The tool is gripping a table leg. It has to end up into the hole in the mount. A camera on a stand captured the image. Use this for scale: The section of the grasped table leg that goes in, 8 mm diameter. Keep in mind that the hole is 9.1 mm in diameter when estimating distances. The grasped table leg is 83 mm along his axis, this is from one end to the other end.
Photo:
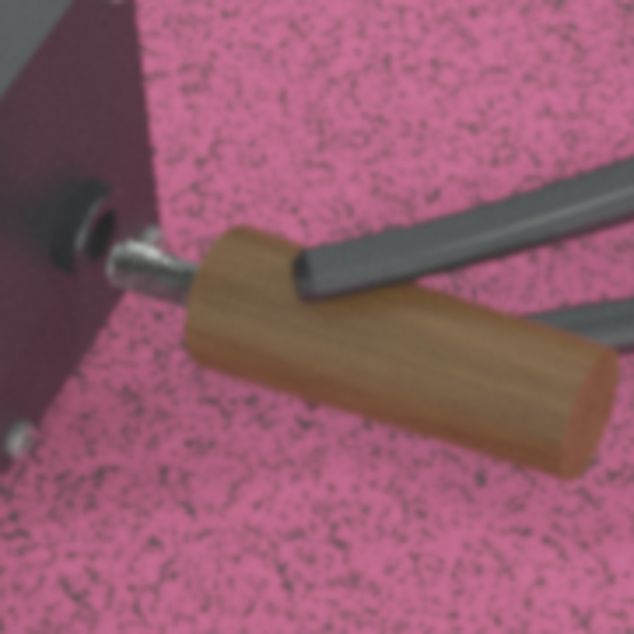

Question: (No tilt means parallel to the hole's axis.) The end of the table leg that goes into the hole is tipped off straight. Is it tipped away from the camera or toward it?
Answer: away
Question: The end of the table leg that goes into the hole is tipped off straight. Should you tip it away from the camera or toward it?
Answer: toward
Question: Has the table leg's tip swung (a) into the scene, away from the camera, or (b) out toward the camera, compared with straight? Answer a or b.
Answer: a
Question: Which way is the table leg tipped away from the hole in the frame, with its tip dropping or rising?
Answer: dropping
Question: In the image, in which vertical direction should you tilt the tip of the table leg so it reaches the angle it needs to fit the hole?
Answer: Up
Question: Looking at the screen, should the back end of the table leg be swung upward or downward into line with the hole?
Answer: downward
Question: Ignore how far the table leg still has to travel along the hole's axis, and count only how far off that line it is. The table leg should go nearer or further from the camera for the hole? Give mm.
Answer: Nearer, 4 mm.
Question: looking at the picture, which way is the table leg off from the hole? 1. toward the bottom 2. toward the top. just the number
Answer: 1
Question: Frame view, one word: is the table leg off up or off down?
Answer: down
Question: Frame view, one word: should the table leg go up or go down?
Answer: up
